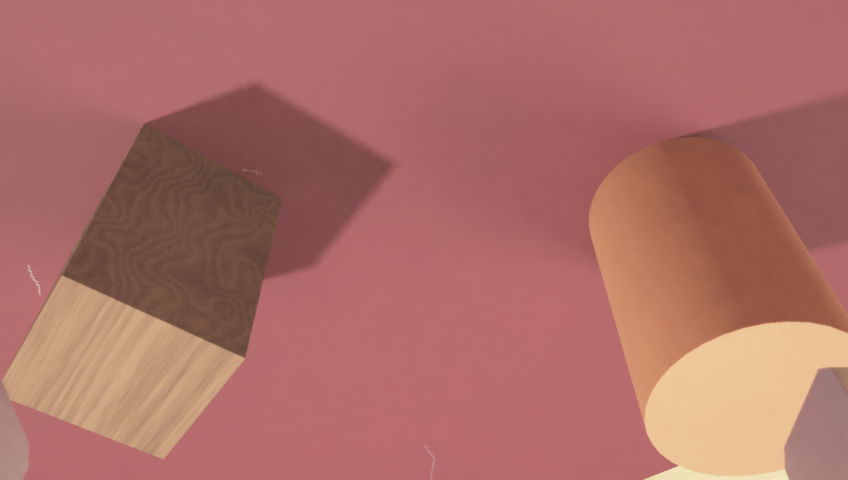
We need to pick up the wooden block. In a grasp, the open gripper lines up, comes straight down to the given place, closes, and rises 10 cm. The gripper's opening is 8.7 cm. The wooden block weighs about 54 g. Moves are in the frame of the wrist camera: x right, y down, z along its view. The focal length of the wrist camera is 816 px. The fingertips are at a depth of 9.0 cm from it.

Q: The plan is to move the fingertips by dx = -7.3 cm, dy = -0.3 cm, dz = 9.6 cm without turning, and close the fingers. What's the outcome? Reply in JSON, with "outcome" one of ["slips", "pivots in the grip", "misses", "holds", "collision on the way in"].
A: {"outcome": "holds"}
